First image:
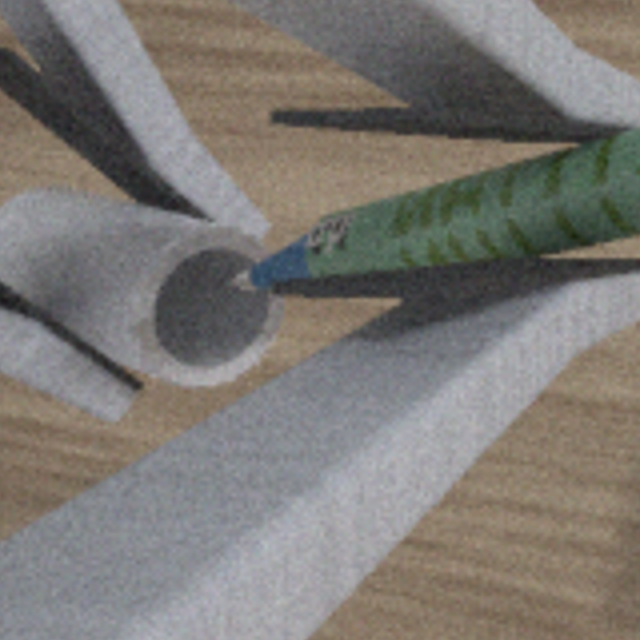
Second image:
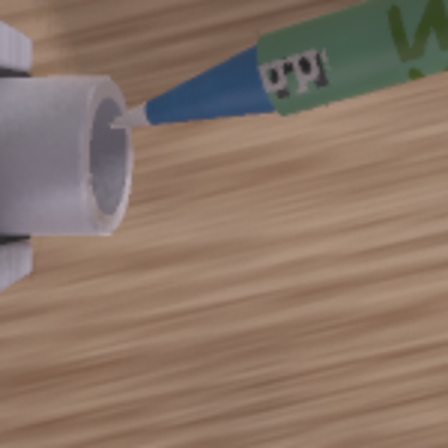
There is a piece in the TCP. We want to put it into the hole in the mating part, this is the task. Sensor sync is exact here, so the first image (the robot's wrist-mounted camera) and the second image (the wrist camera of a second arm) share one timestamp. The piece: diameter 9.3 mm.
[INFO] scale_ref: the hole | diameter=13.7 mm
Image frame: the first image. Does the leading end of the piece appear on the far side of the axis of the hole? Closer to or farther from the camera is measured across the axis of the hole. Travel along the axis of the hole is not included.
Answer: yes
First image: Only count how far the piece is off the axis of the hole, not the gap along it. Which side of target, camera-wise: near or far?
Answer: Far.
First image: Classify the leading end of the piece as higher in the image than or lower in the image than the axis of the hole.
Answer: higher
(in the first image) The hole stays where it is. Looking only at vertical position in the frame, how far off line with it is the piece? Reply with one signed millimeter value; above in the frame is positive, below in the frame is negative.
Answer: +3 mm
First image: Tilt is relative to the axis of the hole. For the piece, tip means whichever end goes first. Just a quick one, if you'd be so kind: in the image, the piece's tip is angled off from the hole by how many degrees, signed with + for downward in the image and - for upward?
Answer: +17°
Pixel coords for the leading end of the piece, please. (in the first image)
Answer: (234, 282)
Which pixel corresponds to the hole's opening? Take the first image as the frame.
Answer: (213, 308)
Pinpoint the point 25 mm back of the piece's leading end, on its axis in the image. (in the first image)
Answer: (371, 248)
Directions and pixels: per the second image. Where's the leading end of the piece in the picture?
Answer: (111, 125)
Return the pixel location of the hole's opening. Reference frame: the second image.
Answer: (109, 156)
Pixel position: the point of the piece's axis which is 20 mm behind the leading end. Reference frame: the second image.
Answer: (270, 77)
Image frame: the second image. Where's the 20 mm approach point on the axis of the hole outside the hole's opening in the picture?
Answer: (281, 156)
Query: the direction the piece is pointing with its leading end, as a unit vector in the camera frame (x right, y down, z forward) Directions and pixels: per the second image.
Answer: [-0.89, 0.25, 0.38]
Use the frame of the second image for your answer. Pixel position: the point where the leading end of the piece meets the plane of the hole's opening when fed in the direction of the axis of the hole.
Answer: (109, 125)
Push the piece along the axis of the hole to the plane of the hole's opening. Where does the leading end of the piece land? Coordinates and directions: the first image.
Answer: (233, 282)
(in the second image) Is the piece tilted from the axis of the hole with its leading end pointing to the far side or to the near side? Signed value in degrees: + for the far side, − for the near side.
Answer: 9
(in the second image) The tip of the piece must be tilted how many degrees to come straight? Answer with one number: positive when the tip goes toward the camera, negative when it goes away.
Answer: +9°
